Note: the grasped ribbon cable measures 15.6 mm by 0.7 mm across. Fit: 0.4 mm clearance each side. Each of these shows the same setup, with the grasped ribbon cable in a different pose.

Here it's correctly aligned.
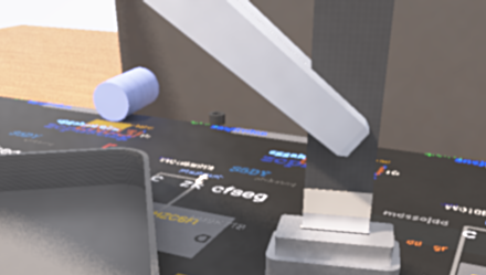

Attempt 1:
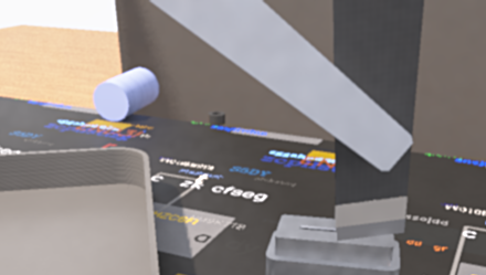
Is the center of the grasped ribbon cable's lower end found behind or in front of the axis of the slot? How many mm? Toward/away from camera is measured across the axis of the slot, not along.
In front, 4.9 mm
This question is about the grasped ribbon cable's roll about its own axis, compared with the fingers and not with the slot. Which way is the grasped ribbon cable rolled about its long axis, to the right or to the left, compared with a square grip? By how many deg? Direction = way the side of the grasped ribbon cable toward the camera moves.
Left, 7°
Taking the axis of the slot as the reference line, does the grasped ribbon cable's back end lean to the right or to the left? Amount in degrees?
Left, 4°
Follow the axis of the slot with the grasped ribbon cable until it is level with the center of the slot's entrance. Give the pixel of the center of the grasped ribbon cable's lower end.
(368, 242)

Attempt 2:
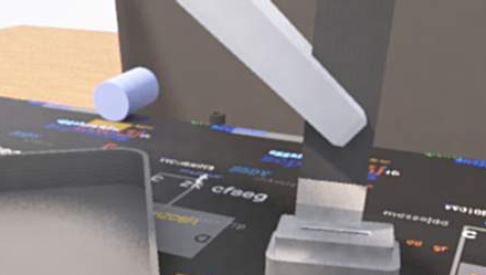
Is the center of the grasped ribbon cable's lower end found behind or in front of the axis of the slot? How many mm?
Behind, 0.1 mm
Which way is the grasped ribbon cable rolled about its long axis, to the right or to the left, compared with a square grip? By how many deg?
0°
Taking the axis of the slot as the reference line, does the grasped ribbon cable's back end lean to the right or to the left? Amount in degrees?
Right, 3°
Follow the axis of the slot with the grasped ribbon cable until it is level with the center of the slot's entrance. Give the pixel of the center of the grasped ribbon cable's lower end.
(326, 229)

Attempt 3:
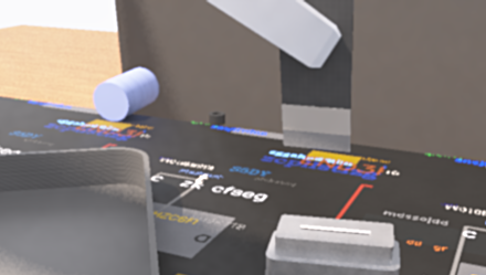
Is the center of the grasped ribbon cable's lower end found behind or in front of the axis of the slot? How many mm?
Behind, 3.8 mm
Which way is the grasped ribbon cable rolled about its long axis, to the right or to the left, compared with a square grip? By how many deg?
Left, 11°
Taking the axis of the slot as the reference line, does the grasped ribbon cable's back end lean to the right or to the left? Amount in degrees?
Left, 3°
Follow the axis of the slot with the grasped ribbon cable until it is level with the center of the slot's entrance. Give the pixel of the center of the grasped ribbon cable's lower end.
(311, 222)

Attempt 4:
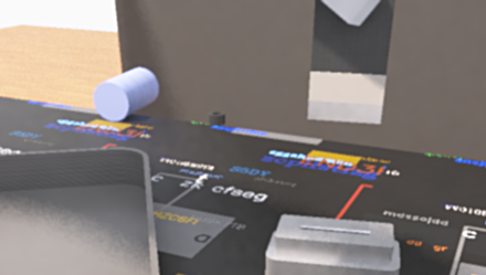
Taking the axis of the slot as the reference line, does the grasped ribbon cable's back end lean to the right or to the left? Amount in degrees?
Right, 1°
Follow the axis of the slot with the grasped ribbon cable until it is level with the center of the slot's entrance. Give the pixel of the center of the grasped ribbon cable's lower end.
(334, 230)

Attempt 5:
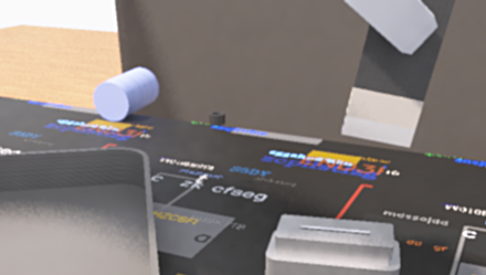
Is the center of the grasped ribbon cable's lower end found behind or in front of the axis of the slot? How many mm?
Behind, 1.4 mm
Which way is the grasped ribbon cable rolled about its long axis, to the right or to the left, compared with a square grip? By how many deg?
Right, 10°
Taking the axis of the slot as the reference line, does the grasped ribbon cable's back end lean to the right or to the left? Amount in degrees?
Right, 10°
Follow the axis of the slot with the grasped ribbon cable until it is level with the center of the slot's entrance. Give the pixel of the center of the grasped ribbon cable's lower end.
(365, 230)

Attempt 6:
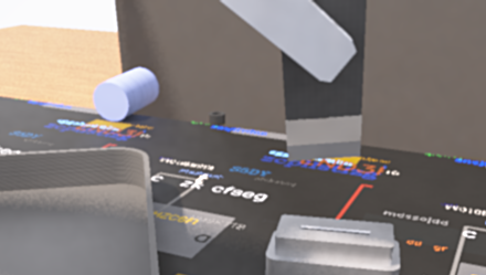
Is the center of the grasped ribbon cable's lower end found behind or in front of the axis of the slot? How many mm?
In front, 3.9 mm
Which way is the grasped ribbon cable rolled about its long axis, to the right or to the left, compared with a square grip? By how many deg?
Right, 2°
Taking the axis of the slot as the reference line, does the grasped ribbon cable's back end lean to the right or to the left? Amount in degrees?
Left, 3°
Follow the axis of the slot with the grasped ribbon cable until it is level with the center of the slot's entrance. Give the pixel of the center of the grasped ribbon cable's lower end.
(318, 236)

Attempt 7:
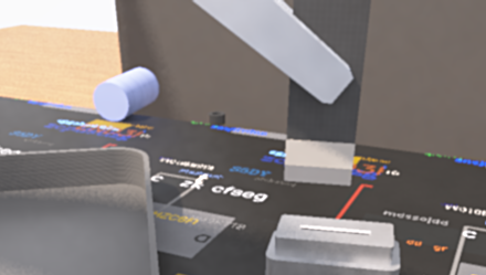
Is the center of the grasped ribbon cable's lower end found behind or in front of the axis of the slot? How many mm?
Behind, 3.4 mm
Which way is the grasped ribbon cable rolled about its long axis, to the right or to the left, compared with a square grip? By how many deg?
Left, 4°
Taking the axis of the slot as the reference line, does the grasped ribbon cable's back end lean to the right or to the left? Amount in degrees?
Right, 1°
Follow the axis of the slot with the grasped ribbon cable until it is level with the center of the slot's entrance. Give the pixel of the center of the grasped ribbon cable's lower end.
(314, 222)
